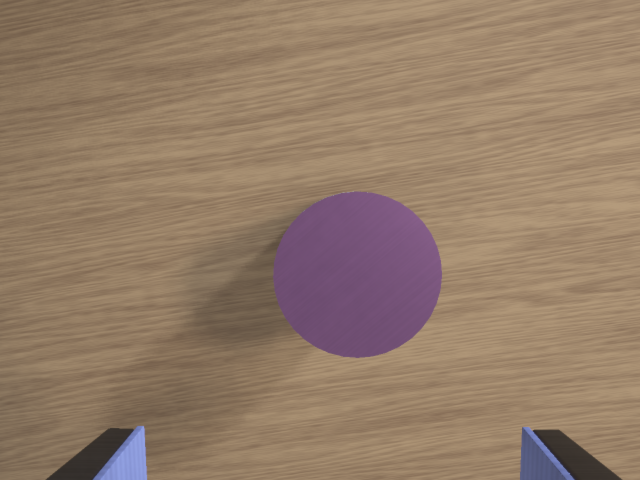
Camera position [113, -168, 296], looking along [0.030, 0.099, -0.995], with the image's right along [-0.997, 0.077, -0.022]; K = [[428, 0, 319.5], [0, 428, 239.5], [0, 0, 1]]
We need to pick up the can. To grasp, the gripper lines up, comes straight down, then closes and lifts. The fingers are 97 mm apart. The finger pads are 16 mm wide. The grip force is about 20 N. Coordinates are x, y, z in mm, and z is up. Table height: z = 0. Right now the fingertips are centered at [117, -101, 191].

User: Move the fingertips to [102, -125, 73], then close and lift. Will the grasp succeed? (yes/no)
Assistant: yes

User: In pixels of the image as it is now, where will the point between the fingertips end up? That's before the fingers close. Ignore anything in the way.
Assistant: [355, 275]

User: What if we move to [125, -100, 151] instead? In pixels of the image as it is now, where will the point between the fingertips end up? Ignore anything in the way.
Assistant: [309, 391]

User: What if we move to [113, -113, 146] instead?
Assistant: [341, 347]

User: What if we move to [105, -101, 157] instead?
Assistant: [366, 392]
